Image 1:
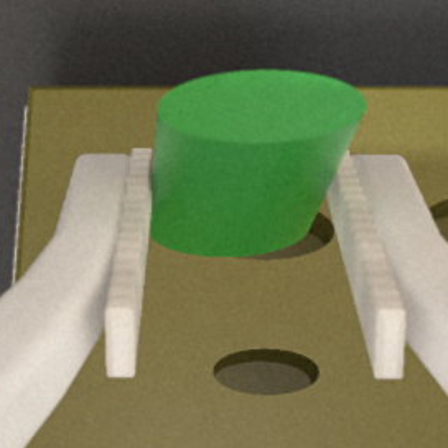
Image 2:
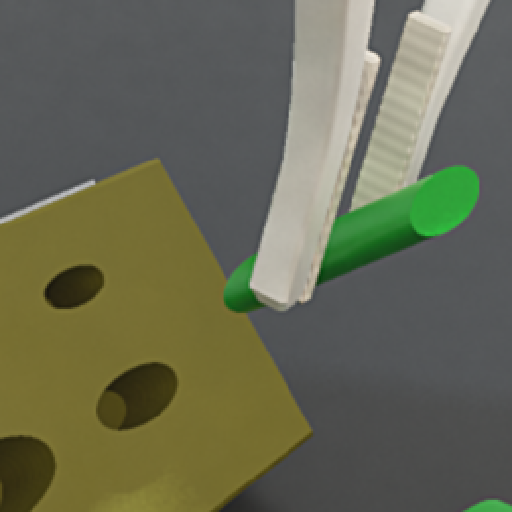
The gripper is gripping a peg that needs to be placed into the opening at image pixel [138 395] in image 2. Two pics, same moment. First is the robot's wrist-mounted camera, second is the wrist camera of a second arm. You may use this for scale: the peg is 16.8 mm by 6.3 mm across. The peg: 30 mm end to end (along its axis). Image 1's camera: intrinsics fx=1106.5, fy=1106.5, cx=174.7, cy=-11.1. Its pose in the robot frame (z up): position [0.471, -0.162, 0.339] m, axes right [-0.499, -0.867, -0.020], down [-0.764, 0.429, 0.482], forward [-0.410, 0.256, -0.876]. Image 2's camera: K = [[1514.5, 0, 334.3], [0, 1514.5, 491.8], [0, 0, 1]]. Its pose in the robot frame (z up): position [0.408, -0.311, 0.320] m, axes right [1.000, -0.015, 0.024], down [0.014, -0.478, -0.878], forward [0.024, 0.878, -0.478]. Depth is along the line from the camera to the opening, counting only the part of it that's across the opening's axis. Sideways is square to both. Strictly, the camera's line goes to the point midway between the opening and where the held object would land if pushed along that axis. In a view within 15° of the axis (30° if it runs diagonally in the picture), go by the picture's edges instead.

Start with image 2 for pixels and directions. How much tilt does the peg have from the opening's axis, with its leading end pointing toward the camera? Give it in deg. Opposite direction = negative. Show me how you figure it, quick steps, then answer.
If it were straight, the peg would be seen about 54° from end-on
It's seen about 50° from end-on
Its back end leans 54 - 50 = 4° toward the camera, so its leading end points away from the camera
=> -4
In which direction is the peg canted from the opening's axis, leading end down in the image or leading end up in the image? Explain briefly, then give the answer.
Leading end at (261, 279)
30 mm back along its center line: (443, 201)
If it were straight, that would be at (443, 179)
The difference has a component of 19.9 px down in the image
At about 8.71 px/mm, that's 19.9 / 8.71 = 2.3 mm
Its back end leans asin(2.3 / 30) = 4° that way, so its leading end points up in the image
=> up
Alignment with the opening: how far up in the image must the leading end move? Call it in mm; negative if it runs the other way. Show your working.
Leading end at (261, 279), opening at (138, 395)
Gap along the axis ≈ 24.2 mm
Pushed straight in, it lands at (137, 347)
Its miss has a component of 43.0 px up in the image
Scale that way ≈ 7.36 px/mm
Offset = 43.0 / 7.36 = 5.8 mm
=> -5.8
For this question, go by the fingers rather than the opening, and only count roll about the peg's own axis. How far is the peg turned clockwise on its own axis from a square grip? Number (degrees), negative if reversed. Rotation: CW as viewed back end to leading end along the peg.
-4
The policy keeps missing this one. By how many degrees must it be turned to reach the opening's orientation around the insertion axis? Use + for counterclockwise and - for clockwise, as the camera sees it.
-3°
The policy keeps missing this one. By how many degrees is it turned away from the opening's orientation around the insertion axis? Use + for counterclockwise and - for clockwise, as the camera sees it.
3°
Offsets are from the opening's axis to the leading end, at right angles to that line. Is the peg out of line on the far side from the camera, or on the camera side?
On the far side from the camera, 4.6 mm.
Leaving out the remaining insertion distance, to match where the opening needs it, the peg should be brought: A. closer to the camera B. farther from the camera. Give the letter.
A
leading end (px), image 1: (229, 227)
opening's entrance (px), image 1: (262, 229)
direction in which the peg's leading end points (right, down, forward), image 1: [-0.05, 0.50, 0.86]
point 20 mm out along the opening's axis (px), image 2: (241, 342)
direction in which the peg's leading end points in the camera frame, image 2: [-0.73, 0.21, 0.64]
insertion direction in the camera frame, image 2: [-0.73, 0.30, 0.61]
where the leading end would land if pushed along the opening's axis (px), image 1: (224, 275)
